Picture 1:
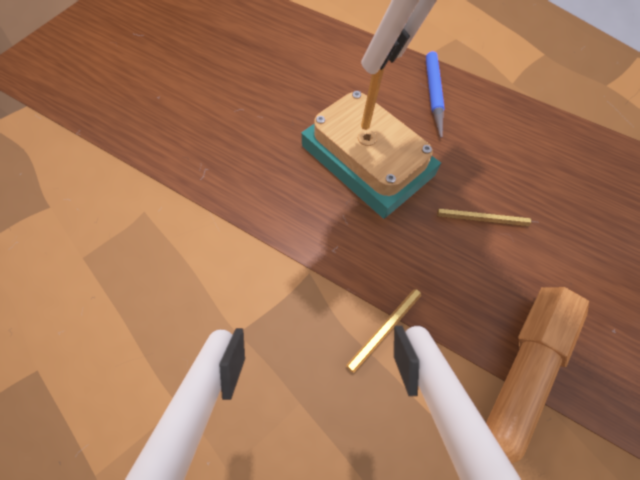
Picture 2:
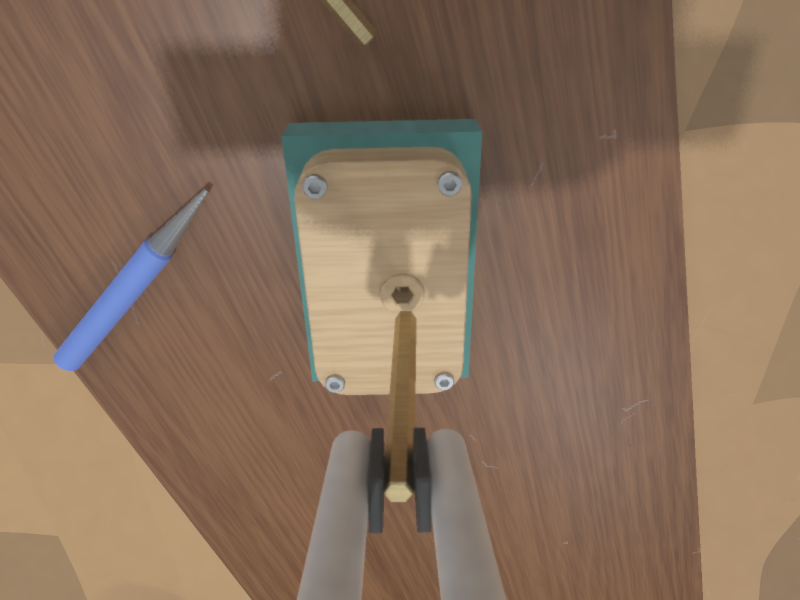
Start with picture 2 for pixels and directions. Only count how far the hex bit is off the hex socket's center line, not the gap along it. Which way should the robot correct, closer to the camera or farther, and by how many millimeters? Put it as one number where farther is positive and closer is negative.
-2.6 mm

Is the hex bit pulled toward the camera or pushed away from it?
pushed

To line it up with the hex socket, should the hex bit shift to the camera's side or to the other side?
the camera's side

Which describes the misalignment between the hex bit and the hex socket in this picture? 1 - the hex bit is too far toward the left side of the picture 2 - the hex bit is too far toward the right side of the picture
2

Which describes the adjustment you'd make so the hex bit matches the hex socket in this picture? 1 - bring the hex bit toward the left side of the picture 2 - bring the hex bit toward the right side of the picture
1

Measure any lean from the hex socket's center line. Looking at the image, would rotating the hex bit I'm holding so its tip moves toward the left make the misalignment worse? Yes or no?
No

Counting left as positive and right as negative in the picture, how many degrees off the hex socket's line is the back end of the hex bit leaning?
3°
